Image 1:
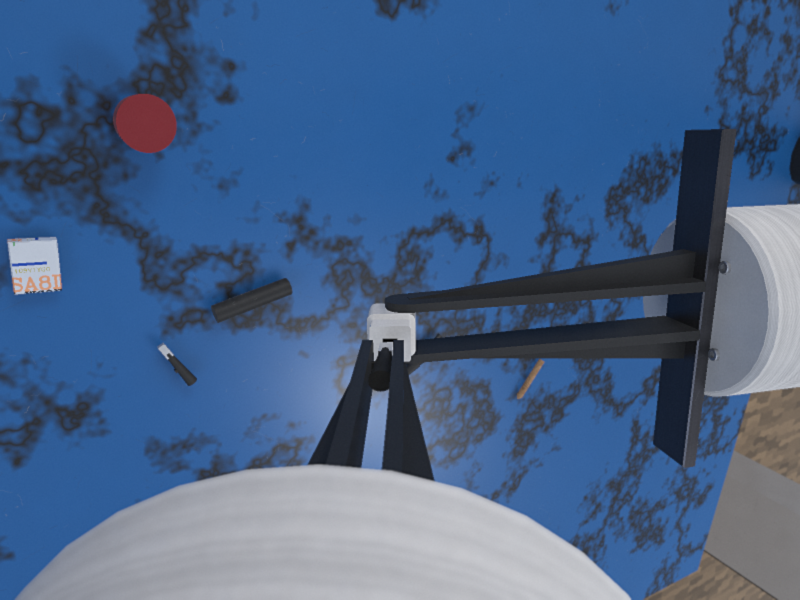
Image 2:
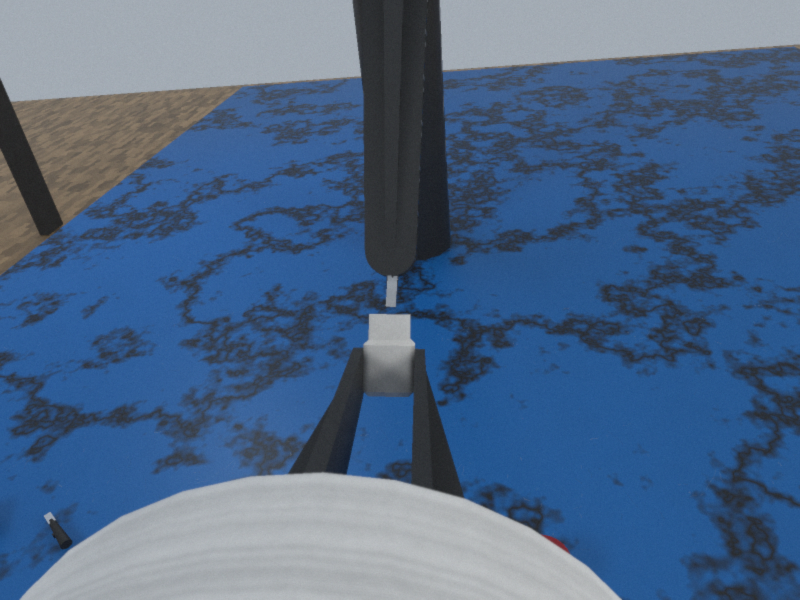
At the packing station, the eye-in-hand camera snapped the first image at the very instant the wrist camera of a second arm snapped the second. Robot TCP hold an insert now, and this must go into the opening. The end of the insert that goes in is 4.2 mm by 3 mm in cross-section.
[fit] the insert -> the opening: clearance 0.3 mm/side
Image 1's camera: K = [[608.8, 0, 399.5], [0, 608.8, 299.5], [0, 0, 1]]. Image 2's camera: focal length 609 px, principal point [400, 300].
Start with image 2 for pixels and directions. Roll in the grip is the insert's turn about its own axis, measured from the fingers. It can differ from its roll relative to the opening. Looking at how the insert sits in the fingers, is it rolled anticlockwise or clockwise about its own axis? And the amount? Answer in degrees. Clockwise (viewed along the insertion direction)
2 degrees anticlockwise
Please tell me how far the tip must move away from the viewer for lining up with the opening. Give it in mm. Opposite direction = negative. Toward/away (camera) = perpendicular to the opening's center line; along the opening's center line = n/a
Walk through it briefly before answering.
Image 2: tip at [390, 306], opening at [390, 314]
Image 1: tip at [386, 346], opening at [390, 344]
Let g be the gap along the axis, d the offset away from image 2's camera, and s the offset to the right in image 2
s ≈ 0.0 mm
In image 2 it looks 2.4 mm out along the axis: 1.0 g + 0.01 d = 2.4
In image 1 it looks -1.0 mm across the axis (right is positive): -0.98 d - 0.18 s = -1.0
Solving: g = 2.4 mm, d = 1.0 mm
So: -1.0
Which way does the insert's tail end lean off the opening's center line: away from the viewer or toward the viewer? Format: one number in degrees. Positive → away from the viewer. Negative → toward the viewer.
0
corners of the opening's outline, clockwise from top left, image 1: [382, 338], [397, 338], [397, 349], [383, 349]
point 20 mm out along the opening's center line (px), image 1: [387, 366]
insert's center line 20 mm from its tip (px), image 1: [383, 366]
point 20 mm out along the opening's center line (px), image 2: [391, 248]
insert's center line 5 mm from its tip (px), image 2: [391, 290]
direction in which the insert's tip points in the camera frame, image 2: [-0.06, 1.00, -0.01]
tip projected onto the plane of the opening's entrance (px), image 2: [390, 314]
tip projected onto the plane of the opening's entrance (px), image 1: [386, 344]
